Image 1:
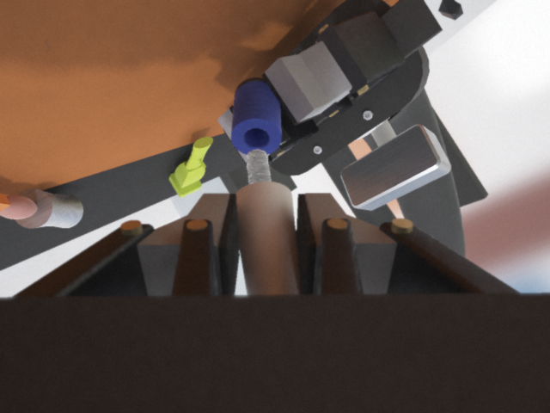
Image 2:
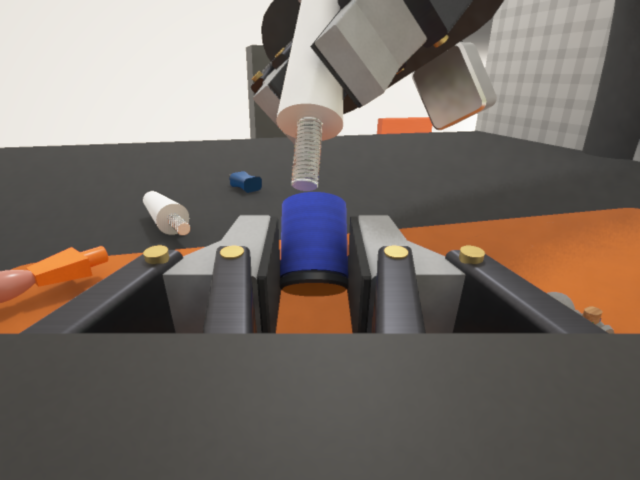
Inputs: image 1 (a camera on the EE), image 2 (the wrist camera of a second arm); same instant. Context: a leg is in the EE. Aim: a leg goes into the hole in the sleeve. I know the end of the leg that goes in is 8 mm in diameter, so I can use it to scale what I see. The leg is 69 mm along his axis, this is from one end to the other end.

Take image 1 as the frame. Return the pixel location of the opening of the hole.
(256, 138)
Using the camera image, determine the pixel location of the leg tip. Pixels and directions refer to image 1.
(256, 156)
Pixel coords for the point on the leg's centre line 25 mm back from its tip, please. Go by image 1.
(263, 212)
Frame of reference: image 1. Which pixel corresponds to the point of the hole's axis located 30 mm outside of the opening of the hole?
(254, 206)
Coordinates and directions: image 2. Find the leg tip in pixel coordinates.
(304, 186)
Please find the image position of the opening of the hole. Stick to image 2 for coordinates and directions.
(314, 206)
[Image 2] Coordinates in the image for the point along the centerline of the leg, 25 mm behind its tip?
(311, 110)
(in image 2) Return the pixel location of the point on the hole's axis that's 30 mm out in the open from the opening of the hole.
(314, 119)
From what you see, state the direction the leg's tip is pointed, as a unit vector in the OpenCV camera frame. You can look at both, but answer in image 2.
[-0.08, 0.96, -0.27]
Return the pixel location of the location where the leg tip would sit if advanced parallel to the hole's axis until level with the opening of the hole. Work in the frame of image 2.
(304, 202)
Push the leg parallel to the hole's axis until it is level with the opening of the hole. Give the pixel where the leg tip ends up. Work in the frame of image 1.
(256, 146)
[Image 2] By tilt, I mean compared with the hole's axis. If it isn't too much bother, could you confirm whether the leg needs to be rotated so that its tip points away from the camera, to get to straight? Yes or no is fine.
No
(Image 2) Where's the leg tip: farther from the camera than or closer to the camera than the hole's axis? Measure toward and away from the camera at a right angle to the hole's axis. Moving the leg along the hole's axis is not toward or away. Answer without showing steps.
Closer
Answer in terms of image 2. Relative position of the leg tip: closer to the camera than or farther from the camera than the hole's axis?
Closer
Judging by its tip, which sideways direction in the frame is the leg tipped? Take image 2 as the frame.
Left
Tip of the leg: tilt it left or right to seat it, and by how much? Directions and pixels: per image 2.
Right by 4°
